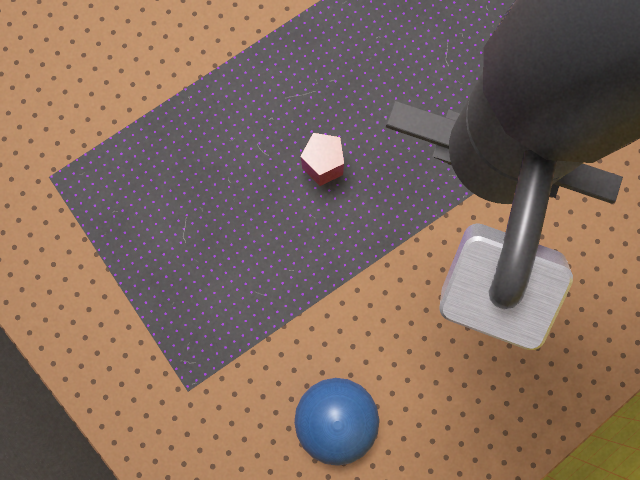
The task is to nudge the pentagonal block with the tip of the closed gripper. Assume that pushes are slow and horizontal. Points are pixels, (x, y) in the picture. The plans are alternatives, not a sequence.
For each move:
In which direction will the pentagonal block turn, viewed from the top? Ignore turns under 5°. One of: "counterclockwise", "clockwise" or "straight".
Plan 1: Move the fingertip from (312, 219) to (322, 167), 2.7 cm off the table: straight
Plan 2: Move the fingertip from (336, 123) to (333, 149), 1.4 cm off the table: clockwise
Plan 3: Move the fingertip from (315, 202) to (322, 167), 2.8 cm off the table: straight
